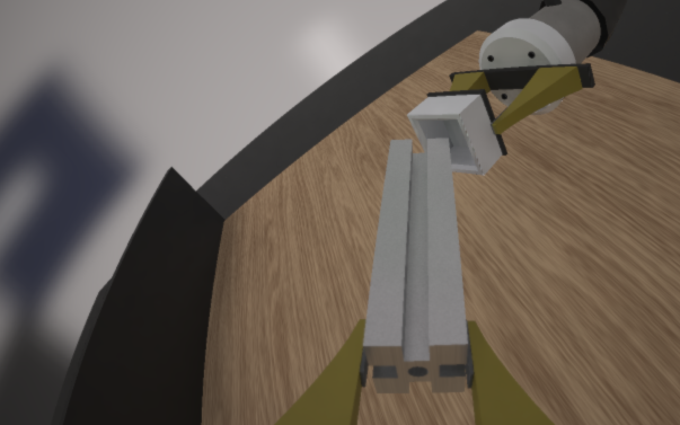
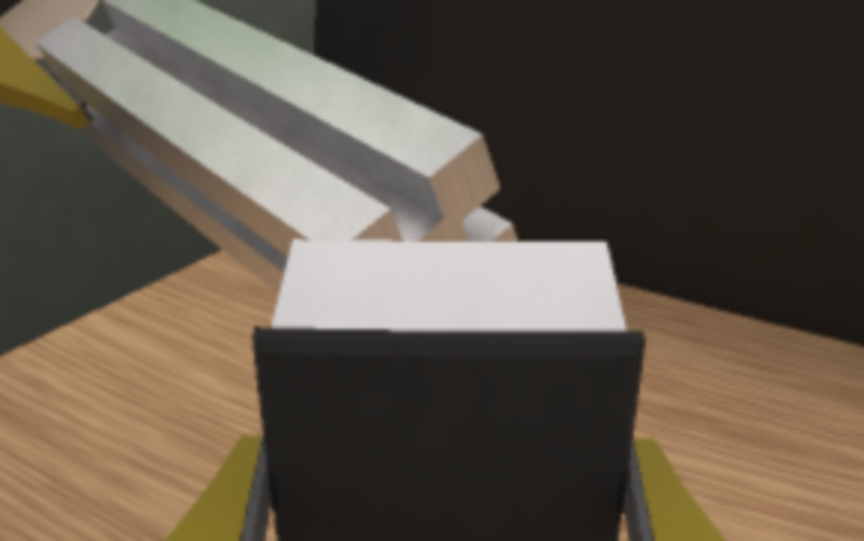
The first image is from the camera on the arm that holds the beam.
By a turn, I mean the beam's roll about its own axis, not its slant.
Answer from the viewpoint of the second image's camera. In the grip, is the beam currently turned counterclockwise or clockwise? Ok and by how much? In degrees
Clockwise, 4 degrees
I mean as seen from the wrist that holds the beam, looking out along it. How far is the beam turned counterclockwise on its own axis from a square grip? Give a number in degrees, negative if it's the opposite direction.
4
